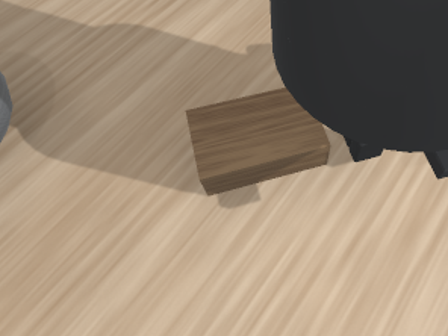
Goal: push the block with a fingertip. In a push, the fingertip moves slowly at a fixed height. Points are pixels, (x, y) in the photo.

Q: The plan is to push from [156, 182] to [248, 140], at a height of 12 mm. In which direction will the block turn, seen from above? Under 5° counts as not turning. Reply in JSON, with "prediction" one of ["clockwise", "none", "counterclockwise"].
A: {"prediction": "none"}
